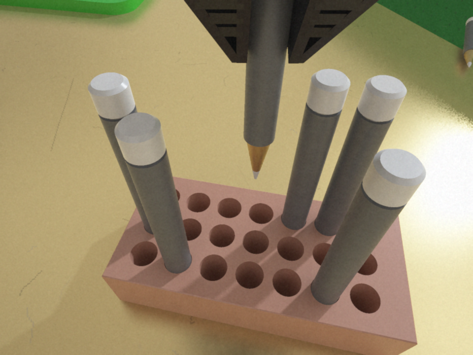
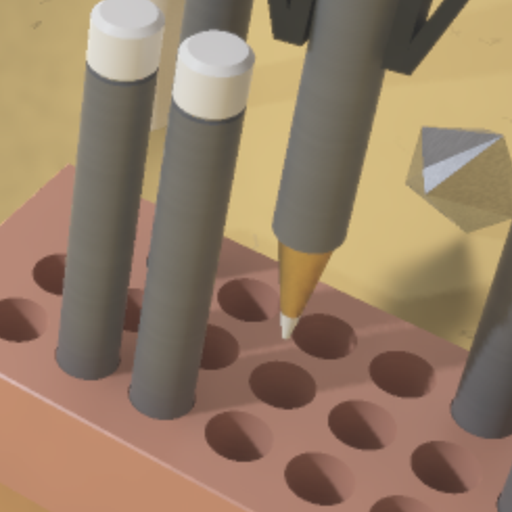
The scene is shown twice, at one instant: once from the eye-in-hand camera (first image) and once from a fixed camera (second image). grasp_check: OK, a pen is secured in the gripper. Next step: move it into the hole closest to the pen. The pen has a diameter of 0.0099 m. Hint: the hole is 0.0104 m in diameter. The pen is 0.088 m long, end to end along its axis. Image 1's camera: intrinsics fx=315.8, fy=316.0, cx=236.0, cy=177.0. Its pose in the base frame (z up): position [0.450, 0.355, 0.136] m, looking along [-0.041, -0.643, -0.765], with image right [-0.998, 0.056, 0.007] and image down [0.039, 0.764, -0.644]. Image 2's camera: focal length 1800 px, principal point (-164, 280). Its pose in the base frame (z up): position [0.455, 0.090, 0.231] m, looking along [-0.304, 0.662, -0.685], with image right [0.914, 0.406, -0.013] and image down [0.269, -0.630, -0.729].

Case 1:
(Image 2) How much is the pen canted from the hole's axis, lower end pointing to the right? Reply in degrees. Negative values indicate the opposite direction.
0

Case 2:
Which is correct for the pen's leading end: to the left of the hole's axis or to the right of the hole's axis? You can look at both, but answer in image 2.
right

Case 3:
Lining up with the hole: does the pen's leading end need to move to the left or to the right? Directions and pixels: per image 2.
left
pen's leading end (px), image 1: (255, 178)
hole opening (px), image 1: (261, 213)
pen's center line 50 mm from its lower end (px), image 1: (266, 45)
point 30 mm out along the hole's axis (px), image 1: (266, 165)
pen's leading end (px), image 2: (285, 336)
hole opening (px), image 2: (239, 436)
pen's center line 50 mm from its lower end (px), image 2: (347, 52)
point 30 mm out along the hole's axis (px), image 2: (268, 293)
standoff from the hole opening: 23.0 mm
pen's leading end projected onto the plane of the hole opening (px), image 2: (261, 443)
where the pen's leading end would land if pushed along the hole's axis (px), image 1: (252, 213)
